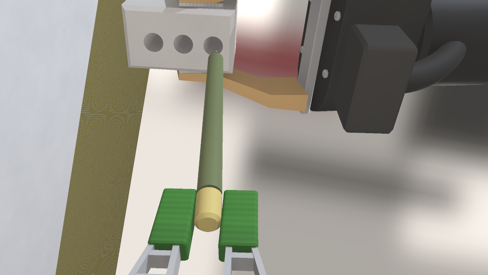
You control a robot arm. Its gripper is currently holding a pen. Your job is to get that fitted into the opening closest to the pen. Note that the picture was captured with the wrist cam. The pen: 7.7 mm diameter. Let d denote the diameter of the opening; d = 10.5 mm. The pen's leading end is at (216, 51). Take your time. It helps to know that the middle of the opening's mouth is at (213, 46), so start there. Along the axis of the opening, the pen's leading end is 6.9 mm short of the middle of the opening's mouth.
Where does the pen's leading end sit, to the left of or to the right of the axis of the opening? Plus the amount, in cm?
0.22 cm right
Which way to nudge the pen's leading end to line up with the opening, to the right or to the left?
left
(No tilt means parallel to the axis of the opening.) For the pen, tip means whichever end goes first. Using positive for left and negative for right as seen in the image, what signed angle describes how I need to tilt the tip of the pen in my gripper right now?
-4°
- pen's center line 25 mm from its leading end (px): (215, 72)
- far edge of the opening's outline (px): (210, 55)
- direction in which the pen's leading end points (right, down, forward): [-0.03, -0.57, 0.82]
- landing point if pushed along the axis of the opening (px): (217, 46)
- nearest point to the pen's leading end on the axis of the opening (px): (211, 50)
